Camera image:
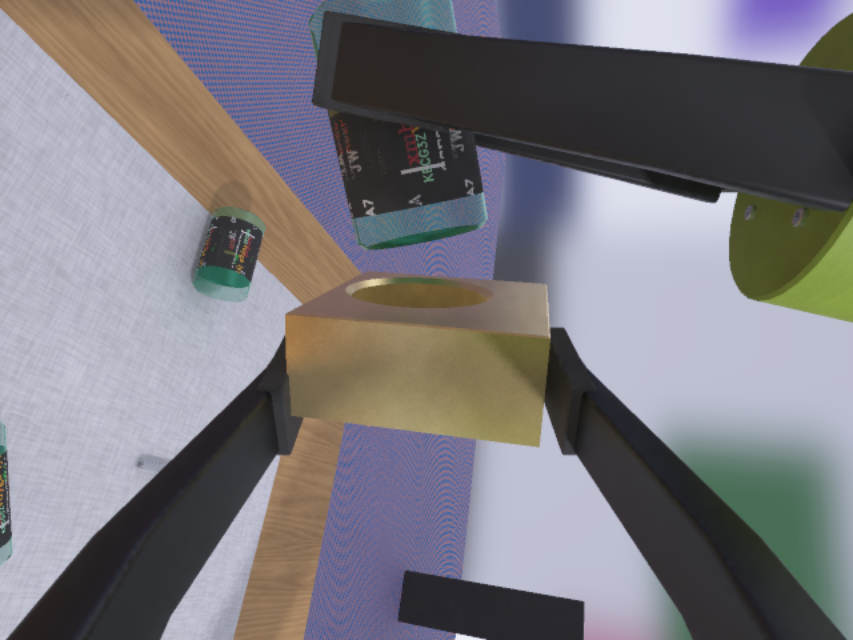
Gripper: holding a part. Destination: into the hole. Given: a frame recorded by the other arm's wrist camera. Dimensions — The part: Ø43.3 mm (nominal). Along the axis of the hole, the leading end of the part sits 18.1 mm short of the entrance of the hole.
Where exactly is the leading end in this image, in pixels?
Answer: x=423, y=236

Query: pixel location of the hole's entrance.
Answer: x=419, y=290

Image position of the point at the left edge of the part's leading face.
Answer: x=365, y=248

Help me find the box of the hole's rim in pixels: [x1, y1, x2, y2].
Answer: [351, 278, 487, 306]

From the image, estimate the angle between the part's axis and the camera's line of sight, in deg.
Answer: 85

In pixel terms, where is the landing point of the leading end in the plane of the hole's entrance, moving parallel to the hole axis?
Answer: x=421, y=291

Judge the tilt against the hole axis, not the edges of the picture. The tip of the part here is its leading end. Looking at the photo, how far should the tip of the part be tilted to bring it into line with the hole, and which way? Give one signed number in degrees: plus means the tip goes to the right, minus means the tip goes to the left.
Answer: -13°

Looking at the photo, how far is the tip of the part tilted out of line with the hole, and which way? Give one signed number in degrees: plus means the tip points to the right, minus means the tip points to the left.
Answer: 13°
